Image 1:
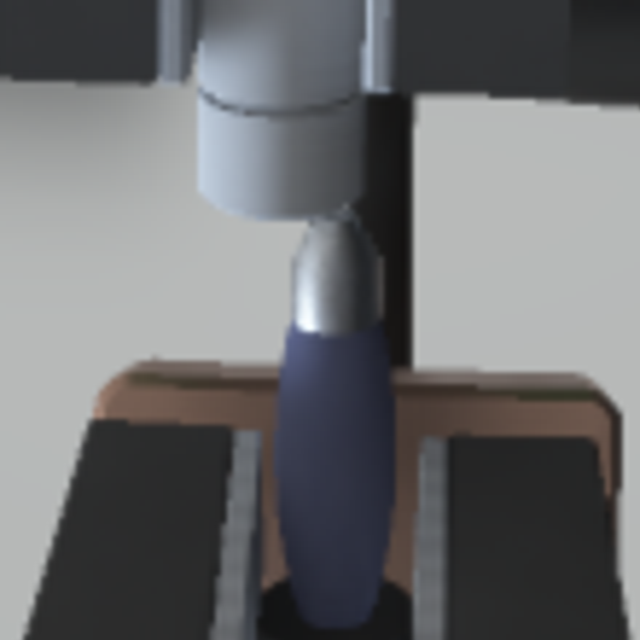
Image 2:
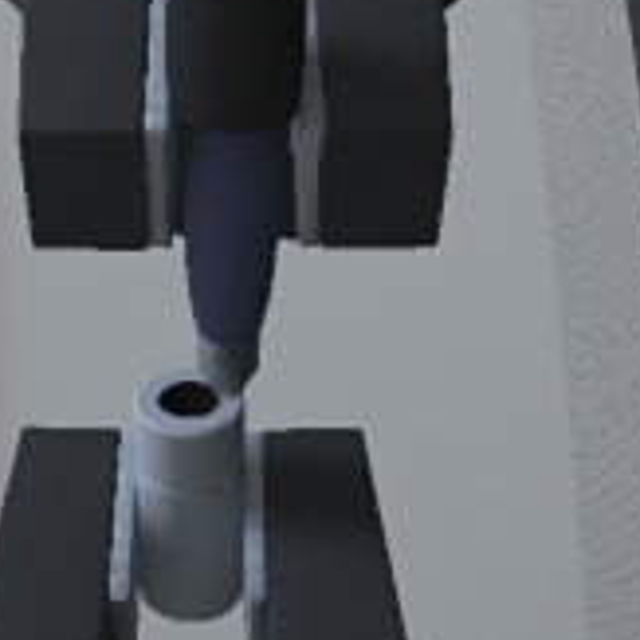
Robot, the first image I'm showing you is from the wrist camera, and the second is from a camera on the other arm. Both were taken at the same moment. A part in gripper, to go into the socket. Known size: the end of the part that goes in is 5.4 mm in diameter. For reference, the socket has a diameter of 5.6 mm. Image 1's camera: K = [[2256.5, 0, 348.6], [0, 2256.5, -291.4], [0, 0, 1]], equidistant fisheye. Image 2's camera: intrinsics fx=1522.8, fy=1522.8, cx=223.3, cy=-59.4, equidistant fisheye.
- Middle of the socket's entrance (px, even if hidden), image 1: (280, 193)
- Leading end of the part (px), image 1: (336, 214)
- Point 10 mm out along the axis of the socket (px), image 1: (278, 343)
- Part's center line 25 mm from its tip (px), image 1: (335, 567)
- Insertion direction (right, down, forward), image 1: [0.02, -0.99, -0.15]
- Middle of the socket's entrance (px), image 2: (189, 399)
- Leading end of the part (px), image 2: (227, 391)
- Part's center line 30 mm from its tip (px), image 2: (235, 82)
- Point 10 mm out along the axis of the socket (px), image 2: (187, 306)
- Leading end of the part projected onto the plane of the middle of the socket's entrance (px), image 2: (227, 404)
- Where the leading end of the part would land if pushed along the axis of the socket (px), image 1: (336, 191)
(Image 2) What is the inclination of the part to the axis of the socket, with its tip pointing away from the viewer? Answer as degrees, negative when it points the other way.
+1
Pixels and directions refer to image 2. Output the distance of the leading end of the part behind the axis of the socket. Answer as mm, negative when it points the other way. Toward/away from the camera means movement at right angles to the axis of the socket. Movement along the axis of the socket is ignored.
-0.8
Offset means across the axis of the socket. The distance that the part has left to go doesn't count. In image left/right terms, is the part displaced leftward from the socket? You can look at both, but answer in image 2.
No
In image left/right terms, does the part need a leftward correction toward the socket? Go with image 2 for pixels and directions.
Yes
